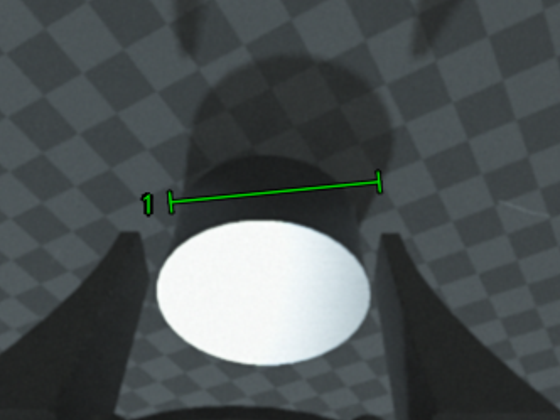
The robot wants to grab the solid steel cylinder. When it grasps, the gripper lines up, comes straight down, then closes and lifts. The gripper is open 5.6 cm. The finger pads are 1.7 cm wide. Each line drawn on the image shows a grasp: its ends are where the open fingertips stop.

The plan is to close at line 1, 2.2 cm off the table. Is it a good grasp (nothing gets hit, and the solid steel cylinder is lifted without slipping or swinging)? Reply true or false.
false
